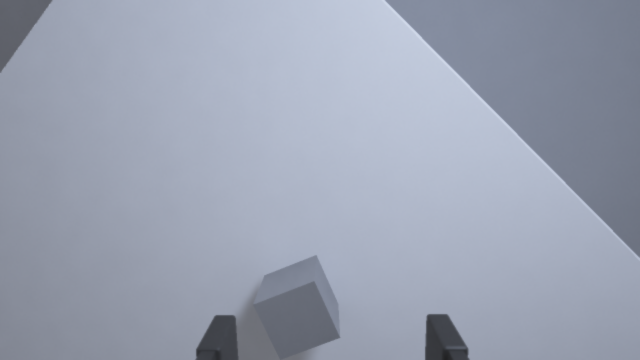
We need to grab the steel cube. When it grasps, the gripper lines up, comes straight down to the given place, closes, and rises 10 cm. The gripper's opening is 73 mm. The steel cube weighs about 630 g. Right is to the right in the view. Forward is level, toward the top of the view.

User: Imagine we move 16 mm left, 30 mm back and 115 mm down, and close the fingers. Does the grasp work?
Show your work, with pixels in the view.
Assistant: Open fingertips: (256, 277) and (357, 277)
Their height above the table: 16 mm
Way in: clear.
The fingers overlap it by 27 mm from their tips.
Width at the pads: 46 mm
Once gripped, the pads press on it about 10° from head-on.
Weight: about 630 g
Center of mass: (299, 304), 18 mm horizontally from the middle of where it's gripped
The pads can hold that.
Answer: Yes

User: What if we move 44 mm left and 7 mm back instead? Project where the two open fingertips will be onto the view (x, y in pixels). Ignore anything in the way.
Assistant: (128, 352) and (312, 352)

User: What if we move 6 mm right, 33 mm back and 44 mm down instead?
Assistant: (272, 343) and (411, 343)
